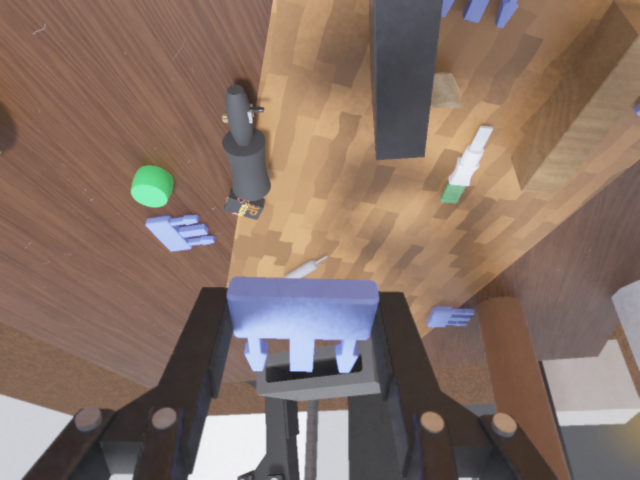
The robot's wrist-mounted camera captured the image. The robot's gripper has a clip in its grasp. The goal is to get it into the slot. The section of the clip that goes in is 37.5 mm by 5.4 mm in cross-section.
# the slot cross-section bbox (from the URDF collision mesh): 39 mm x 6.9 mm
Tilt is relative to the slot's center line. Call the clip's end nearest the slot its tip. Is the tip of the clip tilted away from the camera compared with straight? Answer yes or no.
yes
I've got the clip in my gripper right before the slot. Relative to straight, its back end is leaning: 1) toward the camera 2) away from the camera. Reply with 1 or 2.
1
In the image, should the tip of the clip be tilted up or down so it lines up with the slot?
up
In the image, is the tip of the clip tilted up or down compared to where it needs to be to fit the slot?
down
